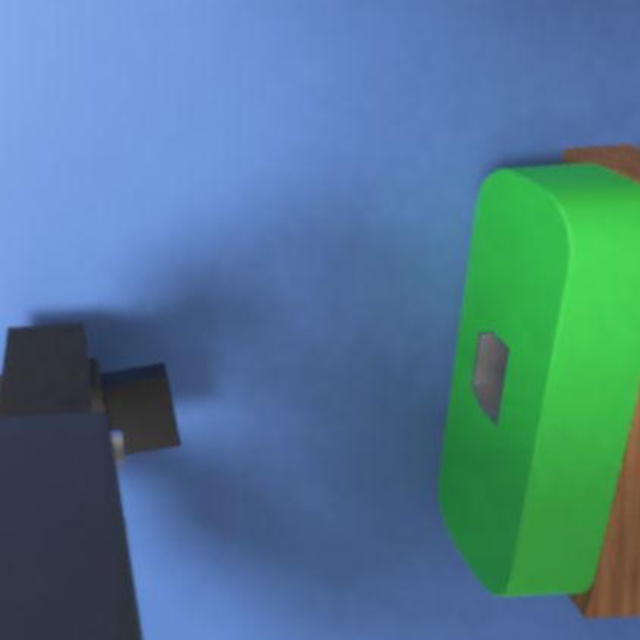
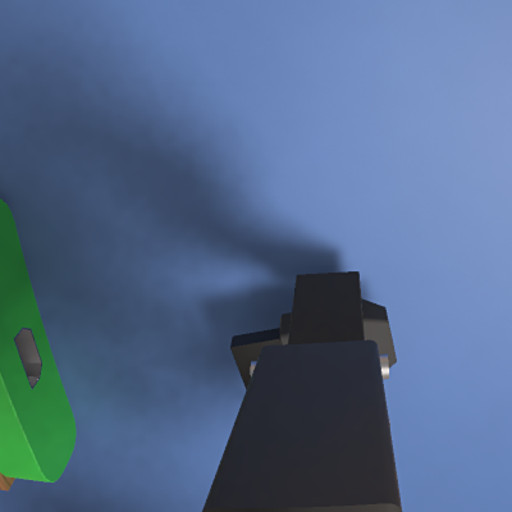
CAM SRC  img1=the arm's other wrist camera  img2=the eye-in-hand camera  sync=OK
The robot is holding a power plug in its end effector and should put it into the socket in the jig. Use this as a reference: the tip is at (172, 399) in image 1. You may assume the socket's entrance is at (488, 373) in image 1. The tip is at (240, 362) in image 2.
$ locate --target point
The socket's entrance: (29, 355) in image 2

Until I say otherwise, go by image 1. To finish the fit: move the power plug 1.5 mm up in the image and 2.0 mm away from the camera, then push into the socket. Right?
Not yet. Tilt the power plug's rear end 6° up in the image and 6° towards the camera, pivoting on its tip. Then make that move, and push it straight in.
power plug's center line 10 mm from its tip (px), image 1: (126, 406)
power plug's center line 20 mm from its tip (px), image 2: (310, 350)
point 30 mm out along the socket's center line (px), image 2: (115, 358)
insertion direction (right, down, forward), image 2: [-1.00, 0.07, 0.02]
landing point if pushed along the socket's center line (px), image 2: (26, 359)
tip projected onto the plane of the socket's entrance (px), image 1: (495, 379)
